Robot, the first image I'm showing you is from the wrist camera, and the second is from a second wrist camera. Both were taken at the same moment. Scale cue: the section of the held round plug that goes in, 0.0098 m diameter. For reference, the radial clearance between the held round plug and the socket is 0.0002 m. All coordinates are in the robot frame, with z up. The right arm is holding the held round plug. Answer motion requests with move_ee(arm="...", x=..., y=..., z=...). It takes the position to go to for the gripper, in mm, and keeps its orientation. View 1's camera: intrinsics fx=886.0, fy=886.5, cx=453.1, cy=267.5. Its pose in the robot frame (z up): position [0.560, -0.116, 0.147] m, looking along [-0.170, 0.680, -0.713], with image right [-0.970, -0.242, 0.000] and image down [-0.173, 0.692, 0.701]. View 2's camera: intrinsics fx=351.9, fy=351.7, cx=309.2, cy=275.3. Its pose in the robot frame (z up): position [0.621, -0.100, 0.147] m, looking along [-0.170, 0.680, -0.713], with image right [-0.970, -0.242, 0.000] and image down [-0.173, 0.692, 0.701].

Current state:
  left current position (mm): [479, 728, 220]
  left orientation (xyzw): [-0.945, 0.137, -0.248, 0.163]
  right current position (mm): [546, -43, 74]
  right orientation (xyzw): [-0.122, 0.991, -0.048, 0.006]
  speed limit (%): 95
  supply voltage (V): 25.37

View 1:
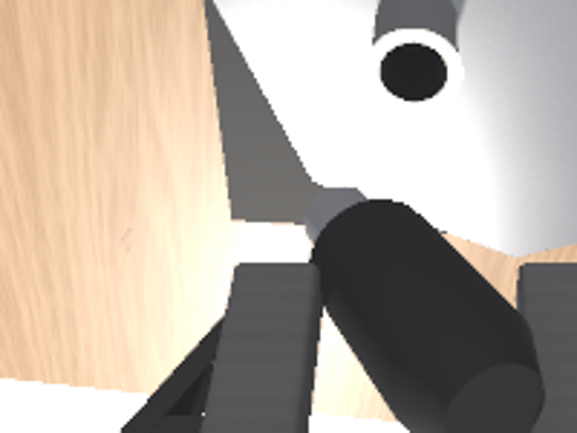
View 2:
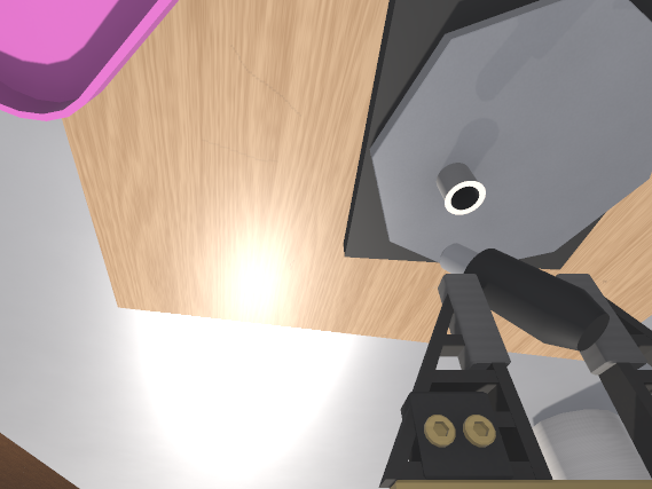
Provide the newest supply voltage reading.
25.37 V

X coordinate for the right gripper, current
546

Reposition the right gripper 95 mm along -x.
move_ee(arm="right", x=451, y=-43, z=74)
